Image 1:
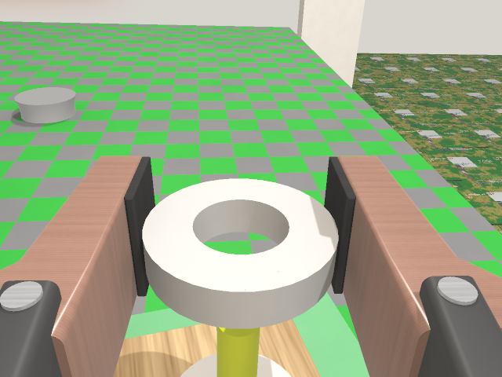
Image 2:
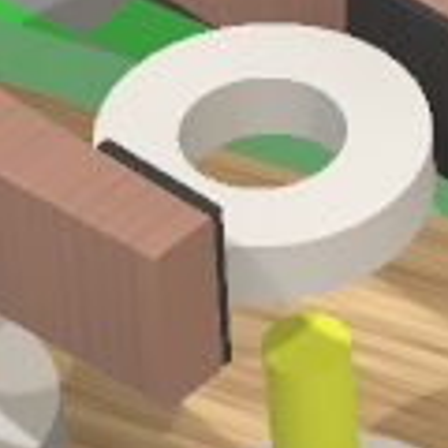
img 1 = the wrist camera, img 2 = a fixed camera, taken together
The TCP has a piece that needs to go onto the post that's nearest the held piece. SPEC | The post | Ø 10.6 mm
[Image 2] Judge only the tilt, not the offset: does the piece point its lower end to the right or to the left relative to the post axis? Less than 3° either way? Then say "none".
none
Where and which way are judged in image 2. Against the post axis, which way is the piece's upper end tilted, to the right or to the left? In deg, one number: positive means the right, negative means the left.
0
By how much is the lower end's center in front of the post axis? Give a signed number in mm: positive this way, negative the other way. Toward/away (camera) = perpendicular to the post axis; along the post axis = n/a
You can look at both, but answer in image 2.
-3.2
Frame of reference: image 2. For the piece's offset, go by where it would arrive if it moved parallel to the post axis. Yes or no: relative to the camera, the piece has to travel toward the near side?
Yes
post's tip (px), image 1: [238, 319]
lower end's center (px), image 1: [240, 258]
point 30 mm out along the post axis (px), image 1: [241, 215]
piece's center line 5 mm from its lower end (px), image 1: [240, 239]
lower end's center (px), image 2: [267, 189]
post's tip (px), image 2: [306, 343]
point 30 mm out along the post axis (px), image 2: [289, 154]
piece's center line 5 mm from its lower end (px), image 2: [264, 156]
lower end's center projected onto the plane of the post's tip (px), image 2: [280, 327]
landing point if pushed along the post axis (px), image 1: [238, 333]
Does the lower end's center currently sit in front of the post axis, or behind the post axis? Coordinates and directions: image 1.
in front
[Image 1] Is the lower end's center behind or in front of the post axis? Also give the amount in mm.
4.3 mm in front
